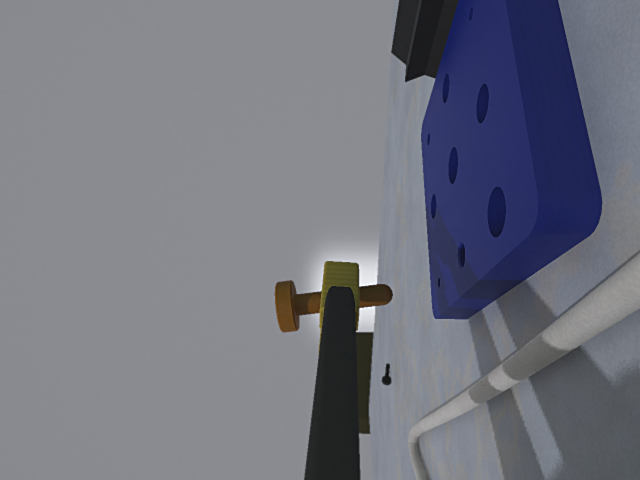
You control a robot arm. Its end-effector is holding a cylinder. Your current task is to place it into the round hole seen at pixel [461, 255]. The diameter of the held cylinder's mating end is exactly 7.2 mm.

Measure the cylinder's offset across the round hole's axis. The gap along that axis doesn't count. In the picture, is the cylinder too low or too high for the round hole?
It's too low in the picture.
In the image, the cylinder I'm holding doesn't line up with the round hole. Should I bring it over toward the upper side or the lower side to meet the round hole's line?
upper
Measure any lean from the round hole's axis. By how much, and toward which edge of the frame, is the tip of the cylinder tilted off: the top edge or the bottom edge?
8° toward the top edge
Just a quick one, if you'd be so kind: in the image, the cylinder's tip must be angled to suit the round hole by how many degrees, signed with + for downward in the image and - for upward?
+8°
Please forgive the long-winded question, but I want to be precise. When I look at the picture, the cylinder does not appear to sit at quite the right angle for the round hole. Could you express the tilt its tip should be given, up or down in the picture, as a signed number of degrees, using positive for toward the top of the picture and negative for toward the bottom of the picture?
-8°
